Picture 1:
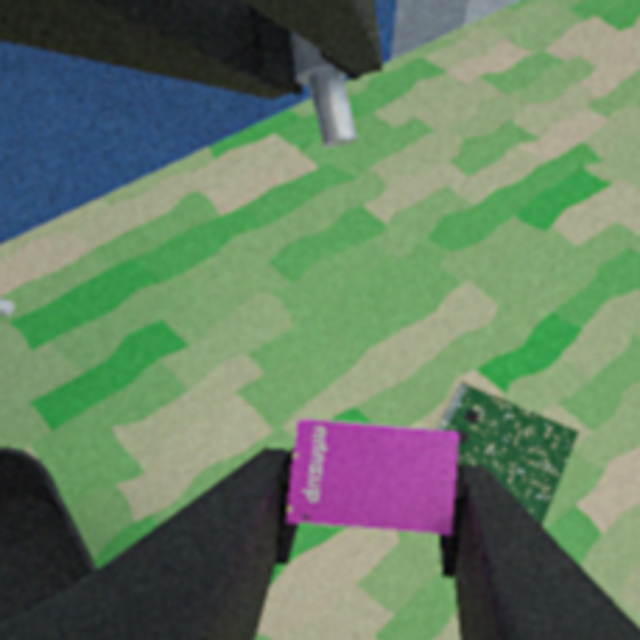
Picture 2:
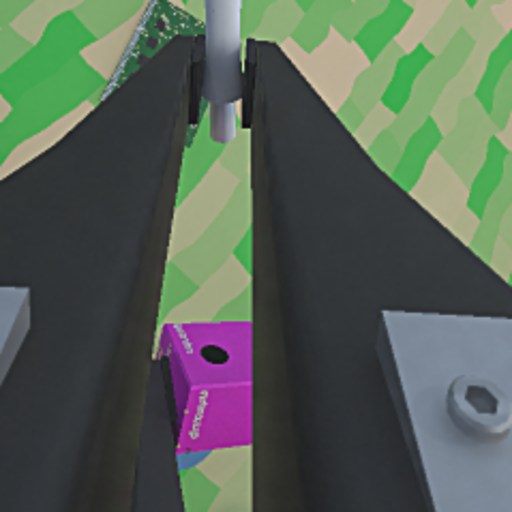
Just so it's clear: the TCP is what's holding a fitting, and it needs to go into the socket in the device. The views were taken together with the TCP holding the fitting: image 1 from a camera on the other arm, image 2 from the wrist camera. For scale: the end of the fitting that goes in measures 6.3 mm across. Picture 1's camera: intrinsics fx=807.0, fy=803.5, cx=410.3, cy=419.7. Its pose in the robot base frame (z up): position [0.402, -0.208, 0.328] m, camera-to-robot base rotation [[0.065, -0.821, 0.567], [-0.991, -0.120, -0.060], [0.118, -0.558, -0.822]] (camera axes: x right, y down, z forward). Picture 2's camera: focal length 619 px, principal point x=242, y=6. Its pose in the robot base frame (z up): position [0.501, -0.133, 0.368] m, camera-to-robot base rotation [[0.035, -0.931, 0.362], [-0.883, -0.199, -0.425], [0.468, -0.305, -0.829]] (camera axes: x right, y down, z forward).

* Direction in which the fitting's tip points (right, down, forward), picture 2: [-0.01, 0.91, 0.41]
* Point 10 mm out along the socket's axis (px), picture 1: x=364, y=371
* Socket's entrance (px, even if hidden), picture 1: x=359, y=430
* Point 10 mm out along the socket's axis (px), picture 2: x=223, y=316
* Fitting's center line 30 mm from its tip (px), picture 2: x=222, y=22
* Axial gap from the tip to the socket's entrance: 52.8 mm
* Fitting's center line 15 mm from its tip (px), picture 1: x=320, y=58
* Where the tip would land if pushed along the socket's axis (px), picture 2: x=176, y=341
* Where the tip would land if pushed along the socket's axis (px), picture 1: x=312, y=429
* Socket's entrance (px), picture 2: x=214, y=354
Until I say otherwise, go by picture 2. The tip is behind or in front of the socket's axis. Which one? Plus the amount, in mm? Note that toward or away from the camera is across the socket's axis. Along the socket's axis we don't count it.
Behind, 1.2 mm
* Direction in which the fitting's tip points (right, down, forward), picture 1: [0.22, 0.97, 0.14]
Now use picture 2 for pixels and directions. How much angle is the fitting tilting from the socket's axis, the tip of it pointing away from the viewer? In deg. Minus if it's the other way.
21
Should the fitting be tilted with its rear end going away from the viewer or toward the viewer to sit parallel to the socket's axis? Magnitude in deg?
Away, 21°
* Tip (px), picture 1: x=340, y=142
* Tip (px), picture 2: x=222, y=135
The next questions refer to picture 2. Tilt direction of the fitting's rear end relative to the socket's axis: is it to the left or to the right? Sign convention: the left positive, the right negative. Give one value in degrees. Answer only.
10
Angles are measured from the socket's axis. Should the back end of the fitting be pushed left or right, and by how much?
Right, 10°
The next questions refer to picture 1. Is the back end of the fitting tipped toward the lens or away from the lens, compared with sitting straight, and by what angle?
Toward the lens, 14°
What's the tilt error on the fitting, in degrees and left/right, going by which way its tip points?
19° right
